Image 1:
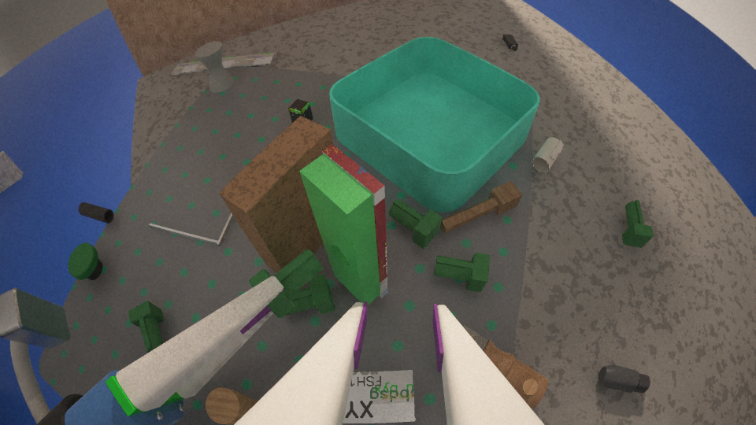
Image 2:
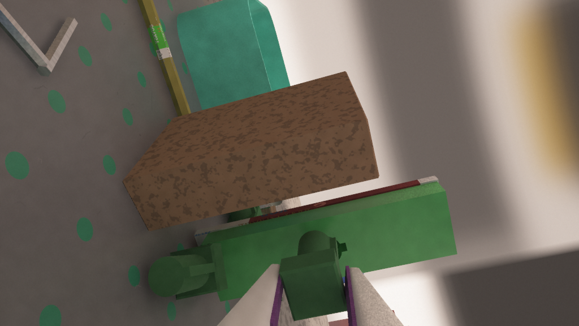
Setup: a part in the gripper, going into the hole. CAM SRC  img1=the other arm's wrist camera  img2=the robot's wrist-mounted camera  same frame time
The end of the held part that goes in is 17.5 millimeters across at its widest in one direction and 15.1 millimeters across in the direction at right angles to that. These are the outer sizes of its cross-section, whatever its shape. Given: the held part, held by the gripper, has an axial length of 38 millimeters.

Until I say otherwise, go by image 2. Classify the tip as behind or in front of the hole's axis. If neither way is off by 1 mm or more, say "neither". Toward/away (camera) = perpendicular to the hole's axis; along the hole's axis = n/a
In front

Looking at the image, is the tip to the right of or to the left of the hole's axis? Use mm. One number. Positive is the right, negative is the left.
-5.1

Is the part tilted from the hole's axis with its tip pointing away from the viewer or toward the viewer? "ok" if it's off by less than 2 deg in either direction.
ok
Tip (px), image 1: [314, 259]
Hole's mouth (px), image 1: [340, 255]
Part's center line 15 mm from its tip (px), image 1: [294, 275]
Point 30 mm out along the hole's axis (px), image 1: [299, 289]
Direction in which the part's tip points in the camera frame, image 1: [0.72, -0.60, 0.36]
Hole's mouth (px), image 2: [325, 251]
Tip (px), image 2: [315, 245]
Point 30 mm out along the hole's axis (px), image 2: [326, 285]
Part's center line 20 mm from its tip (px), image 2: [314, 268]
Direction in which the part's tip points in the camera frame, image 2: [0.07, -0.26, 0.96]
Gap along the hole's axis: 11.7 mm
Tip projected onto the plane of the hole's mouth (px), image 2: [315, 234]
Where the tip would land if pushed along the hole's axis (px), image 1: [329, 246]

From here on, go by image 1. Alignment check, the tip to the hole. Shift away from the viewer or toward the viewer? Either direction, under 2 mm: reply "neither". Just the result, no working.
Toward

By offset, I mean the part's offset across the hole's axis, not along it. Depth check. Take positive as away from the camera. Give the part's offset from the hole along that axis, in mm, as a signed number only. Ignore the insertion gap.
+6.8
